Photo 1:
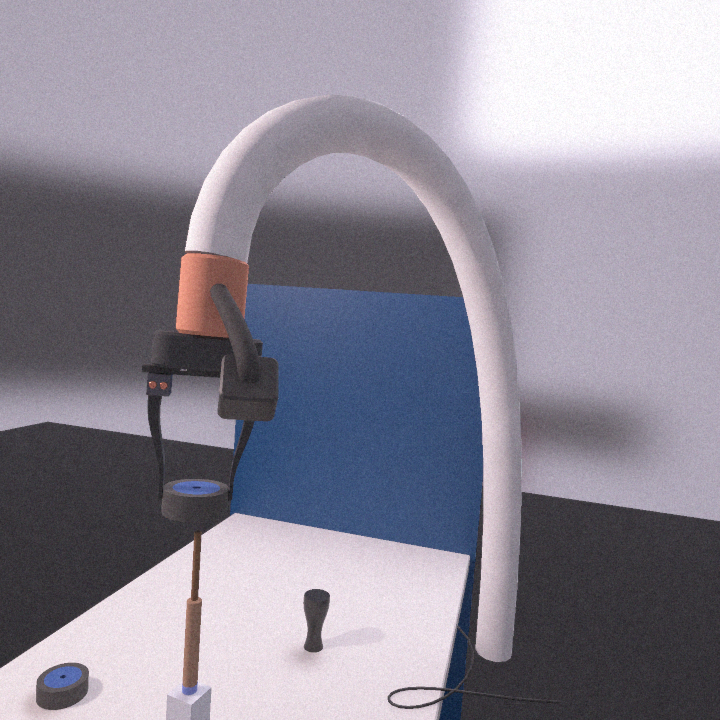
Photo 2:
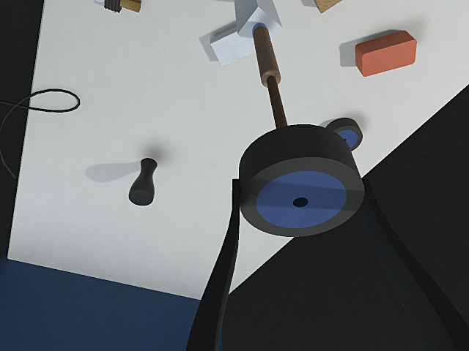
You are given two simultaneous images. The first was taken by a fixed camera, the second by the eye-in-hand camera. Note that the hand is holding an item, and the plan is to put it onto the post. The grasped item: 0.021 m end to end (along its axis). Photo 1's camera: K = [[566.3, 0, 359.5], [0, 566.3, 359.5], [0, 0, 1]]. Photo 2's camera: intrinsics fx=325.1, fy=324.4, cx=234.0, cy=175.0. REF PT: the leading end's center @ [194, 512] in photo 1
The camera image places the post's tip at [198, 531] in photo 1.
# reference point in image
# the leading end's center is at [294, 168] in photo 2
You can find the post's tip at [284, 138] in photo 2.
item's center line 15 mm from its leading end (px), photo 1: [196, 494]
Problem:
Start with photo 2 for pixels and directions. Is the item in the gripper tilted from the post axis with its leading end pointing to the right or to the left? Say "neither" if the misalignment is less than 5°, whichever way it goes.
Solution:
neither
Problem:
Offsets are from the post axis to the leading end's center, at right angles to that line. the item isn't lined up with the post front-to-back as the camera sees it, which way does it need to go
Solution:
forward, toward the camera
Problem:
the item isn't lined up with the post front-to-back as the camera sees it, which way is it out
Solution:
back, away from the camera
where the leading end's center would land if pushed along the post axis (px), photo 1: [193, 527]
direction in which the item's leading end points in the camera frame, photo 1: [-0.10, 0.99, 0.05]
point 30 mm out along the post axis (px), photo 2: [294, 182]
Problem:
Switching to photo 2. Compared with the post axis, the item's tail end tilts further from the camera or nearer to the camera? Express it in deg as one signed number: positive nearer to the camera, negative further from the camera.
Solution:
-1
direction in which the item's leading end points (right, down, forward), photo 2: [0.00, -0.71, 0.70]
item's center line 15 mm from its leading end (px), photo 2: [298, 192]
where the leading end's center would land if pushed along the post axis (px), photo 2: [290, 150]
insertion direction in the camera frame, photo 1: [-0.07, 0.99, 0.08]
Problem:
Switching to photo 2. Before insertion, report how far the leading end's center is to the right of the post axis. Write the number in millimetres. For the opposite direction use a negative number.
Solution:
1.3
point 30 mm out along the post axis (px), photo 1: [199, 495]
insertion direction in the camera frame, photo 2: [-0.03, -0.70, 0.72]
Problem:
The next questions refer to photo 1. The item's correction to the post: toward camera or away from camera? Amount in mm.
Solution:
Toward camera, 8.0 mm.
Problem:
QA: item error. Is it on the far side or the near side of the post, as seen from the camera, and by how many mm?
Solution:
Far side, 8.0 mm
